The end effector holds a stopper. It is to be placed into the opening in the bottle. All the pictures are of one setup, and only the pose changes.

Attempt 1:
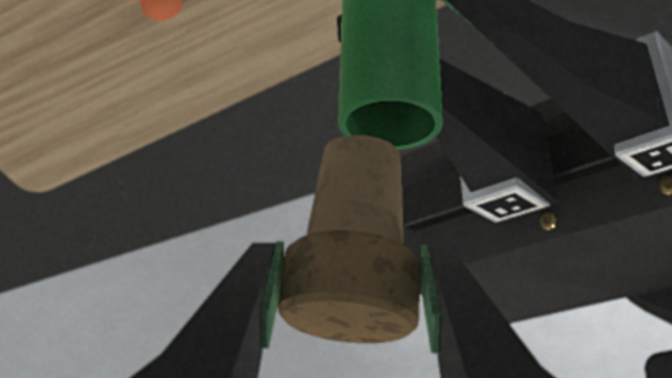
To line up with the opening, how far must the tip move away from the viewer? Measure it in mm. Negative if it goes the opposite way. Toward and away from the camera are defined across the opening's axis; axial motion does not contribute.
0.3

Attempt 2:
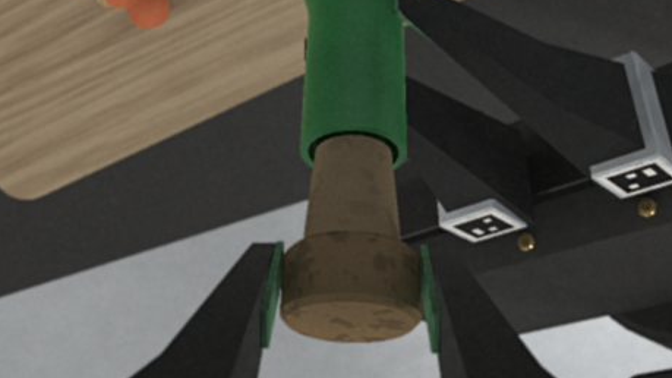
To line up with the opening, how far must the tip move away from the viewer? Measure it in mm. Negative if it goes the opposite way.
0.0

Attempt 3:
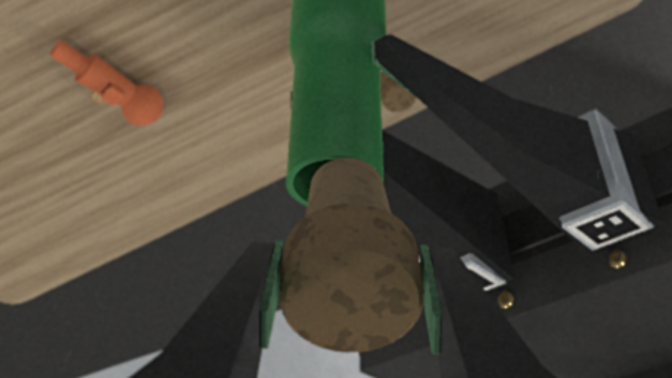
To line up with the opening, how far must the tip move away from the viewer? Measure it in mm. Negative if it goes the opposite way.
5.2

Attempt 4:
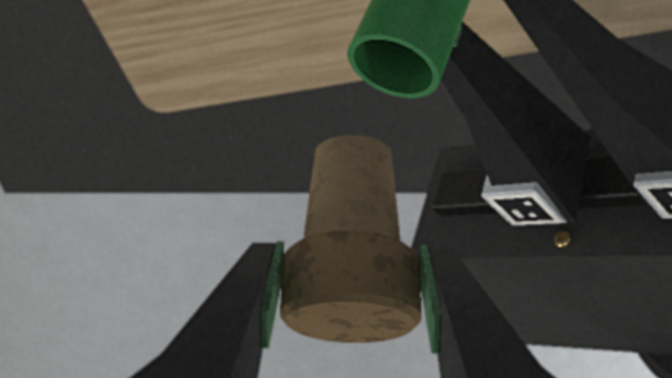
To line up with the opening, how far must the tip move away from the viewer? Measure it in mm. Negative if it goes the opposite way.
2.2

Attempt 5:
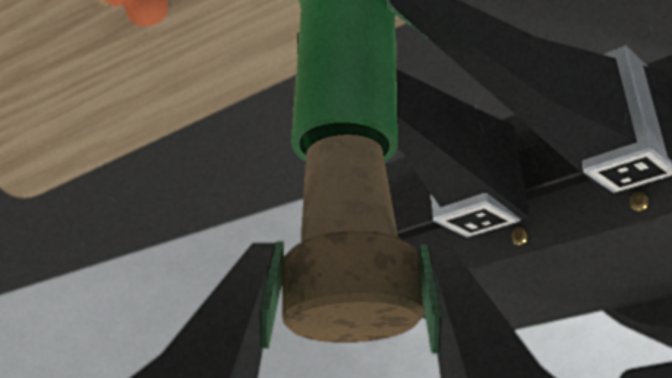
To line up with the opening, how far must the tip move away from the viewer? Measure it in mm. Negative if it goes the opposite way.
0.0

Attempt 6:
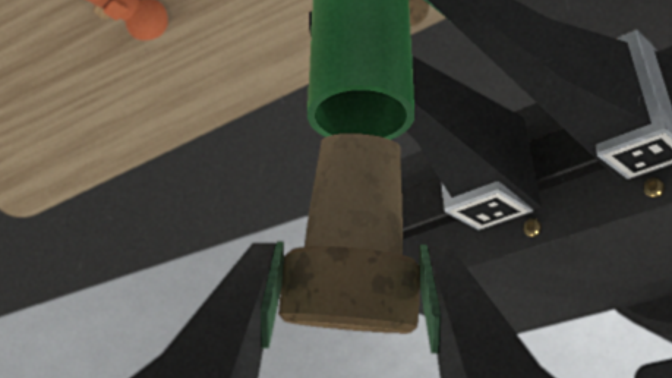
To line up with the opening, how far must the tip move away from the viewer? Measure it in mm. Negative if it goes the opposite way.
-0.1

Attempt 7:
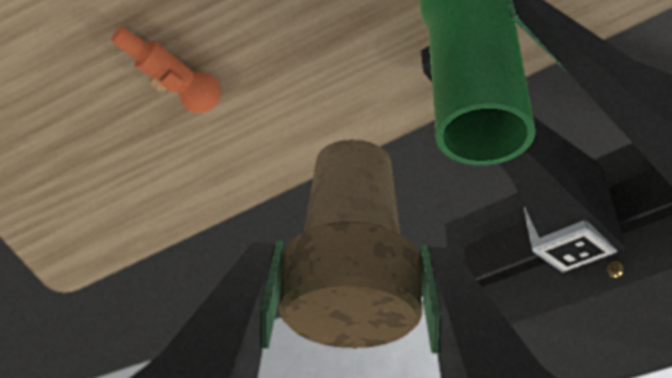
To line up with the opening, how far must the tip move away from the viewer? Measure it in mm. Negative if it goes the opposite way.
7.9

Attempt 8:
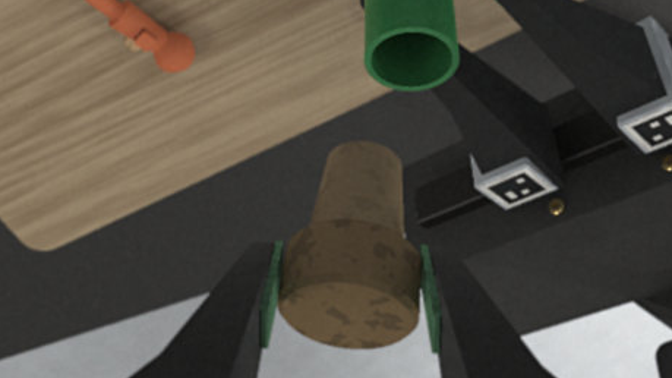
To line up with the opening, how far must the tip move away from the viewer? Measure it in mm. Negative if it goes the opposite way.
-1.0
